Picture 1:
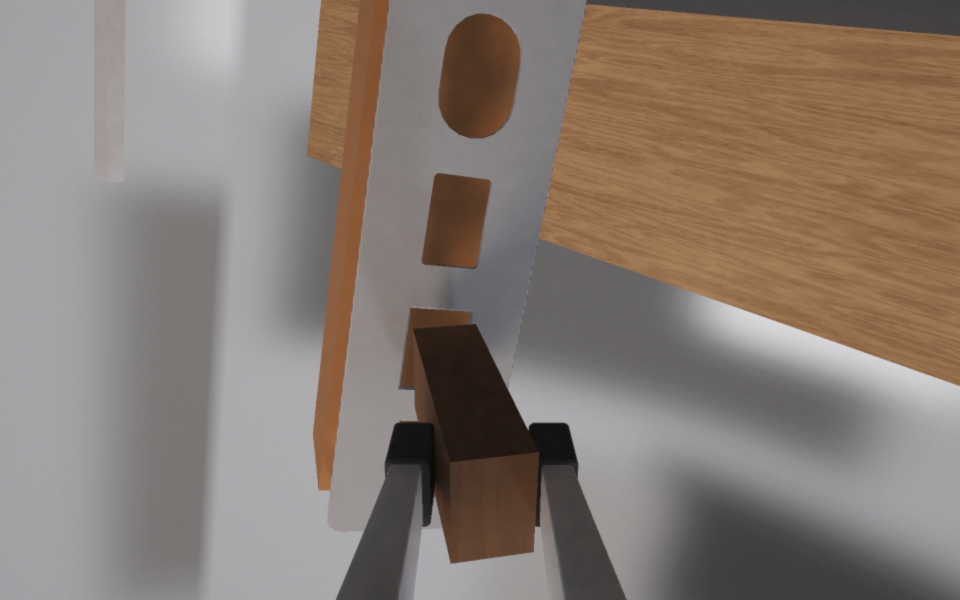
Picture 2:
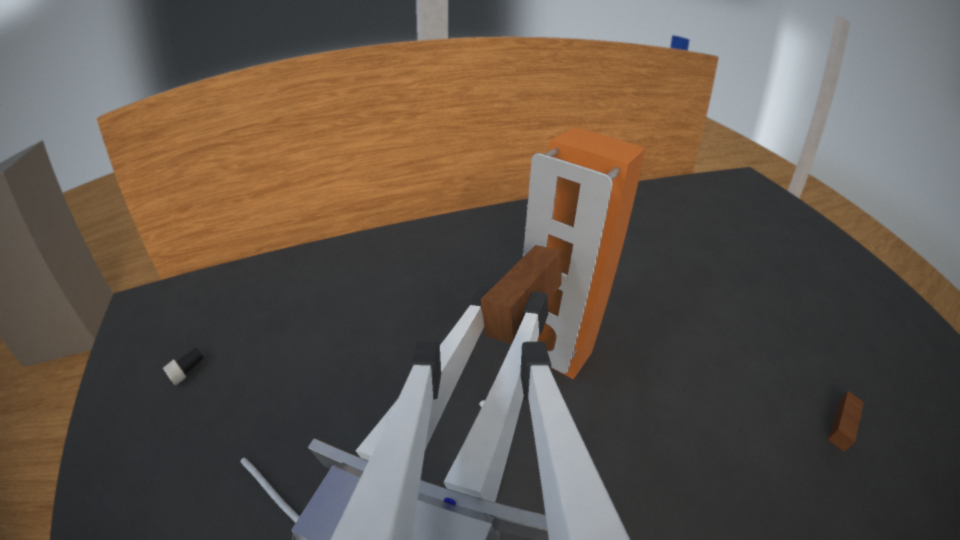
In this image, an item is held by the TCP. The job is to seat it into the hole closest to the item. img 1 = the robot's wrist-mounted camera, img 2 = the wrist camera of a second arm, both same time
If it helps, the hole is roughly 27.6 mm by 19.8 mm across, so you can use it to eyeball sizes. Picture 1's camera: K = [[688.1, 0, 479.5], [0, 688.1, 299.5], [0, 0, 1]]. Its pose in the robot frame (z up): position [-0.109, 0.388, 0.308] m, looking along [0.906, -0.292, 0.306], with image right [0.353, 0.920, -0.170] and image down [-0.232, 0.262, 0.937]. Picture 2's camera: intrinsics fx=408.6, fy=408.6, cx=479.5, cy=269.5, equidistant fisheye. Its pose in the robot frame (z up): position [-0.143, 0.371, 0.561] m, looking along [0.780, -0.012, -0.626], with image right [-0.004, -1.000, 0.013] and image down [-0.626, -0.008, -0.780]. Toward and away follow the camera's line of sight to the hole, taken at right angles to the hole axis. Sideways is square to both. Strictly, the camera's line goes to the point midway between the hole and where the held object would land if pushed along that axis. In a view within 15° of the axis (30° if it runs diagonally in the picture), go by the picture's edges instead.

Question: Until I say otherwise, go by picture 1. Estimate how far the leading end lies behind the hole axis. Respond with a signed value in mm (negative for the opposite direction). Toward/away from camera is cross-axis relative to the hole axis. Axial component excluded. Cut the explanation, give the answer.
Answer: -0.3

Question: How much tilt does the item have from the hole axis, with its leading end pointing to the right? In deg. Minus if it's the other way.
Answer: 4

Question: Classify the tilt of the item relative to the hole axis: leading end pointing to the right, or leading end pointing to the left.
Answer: right

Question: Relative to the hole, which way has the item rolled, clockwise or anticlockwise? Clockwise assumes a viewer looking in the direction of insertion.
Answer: anticlockwise

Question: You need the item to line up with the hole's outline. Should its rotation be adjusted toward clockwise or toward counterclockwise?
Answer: It should be adjusted toward clockwise.
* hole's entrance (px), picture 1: (435, 350)
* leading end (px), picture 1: (444, 366)
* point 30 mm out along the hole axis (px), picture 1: (458, 393)
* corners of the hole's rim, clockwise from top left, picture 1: (411, 308), (472, 312), (458, 389), (399, 387)
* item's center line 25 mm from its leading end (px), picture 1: (459, 408)
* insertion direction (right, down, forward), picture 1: [-0.27, -0.34, 0.90]
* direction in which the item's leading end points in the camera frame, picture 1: [-0.20, -0.37, 0.91]
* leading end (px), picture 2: (548, 264)
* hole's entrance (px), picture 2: (557, 255)
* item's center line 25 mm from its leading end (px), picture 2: (531, 283)
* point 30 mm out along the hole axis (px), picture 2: (535, 277)
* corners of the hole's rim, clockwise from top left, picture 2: (547, 234), (572, 244), (567, 276), (543, 265)
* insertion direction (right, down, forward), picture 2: [0.60, -0.50, 0.63]
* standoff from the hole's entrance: 12.7 mm
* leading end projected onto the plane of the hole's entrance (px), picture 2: (557, 256)
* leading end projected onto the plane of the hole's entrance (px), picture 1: (436, 349)

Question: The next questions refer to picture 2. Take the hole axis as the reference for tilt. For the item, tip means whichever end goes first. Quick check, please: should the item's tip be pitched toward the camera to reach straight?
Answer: Yes

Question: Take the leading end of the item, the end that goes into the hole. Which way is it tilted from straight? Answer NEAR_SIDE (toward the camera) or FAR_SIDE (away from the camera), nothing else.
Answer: FAR_SIDE
